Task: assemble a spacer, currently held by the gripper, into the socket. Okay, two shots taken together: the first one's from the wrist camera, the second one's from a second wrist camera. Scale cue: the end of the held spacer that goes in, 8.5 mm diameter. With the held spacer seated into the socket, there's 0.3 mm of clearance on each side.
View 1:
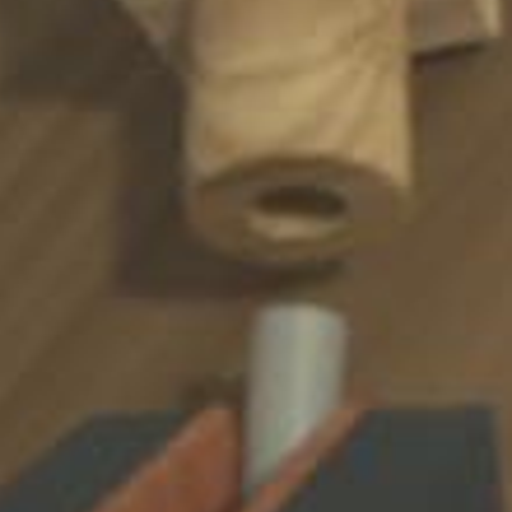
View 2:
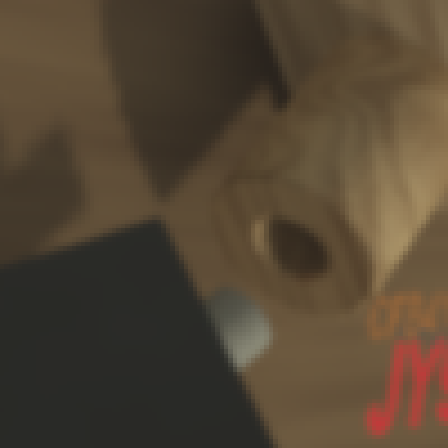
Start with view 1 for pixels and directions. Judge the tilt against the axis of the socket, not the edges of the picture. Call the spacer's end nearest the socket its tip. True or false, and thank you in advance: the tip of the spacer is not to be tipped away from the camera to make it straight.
False

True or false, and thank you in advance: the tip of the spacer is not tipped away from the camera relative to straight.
True

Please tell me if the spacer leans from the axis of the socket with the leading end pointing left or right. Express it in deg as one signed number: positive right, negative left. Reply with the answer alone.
6
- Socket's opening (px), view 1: (297, 212)
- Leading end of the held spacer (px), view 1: (300, 320)
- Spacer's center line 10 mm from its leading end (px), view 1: (291, 428)
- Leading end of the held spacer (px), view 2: (239, 319)
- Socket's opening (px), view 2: (290, 249)
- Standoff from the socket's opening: 11.2 mm
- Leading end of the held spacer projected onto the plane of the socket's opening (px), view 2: (292, 251)
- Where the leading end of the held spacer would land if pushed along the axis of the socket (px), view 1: (299, 212)

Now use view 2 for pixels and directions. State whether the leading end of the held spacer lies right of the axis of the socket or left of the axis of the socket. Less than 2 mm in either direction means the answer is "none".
none
